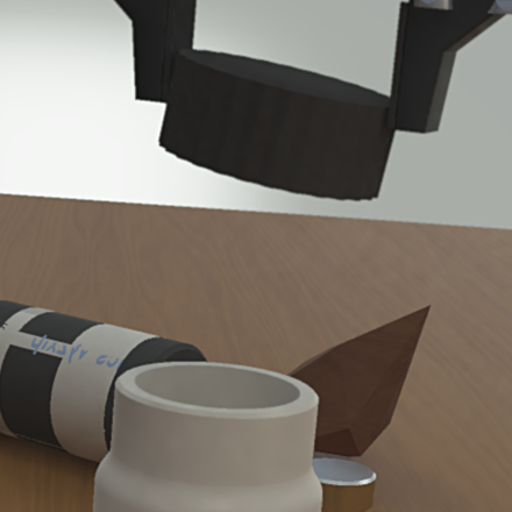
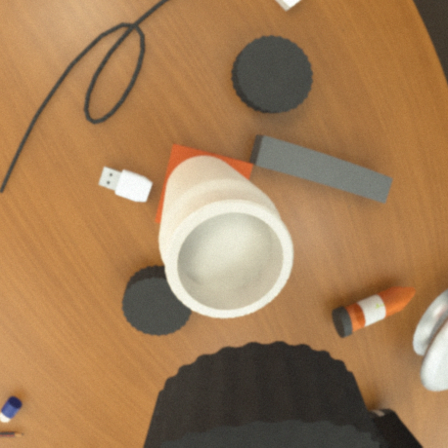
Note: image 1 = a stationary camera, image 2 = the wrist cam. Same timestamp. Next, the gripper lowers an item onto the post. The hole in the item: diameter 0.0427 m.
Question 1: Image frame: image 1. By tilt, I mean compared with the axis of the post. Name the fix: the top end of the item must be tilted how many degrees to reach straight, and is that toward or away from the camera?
3 degrees away from the camera
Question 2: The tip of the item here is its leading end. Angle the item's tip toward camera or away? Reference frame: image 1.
toward
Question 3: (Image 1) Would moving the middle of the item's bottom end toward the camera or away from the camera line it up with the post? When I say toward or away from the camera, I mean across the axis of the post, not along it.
toward
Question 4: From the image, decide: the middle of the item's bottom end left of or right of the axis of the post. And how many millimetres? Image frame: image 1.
6.5 mm right
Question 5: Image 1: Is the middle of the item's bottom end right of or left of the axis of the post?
right
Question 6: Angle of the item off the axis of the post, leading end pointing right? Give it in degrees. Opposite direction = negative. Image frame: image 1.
-8
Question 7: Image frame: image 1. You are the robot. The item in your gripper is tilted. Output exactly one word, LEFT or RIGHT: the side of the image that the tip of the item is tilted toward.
LEFT
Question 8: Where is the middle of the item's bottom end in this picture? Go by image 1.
(268, 167)
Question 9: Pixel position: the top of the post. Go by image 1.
(217, 386)
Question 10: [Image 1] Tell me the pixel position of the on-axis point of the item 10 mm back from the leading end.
(280, 120)
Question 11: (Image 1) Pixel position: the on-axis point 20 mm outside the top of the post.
(225, 288)
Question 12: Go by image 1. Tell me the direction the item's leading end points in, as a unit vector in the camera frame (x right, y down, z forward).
[-0.23, 0.93, 0.28]
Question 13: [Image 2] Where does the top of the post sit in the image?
(231, 264)
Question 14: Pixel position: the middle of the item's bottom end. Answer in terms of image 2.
(257, 416)
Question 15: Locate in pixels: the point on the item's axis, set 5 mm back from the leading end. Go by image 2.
(258, 433)
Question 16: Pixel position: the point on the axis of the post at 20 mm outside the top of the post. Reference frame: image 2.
(244, 297)
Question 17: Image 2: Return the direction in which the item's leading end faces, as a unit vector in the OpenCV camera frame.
[0.14, -0.28, 0.95]
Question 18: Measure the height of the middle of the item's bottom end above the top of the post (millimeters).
42.5
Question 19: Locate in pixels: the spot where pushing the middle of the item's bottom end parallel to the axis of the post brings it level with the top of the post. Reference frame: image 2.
(231, 317)
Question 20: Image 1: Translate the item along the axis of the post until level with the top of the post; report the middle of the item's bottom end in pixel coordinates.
(250, 366)
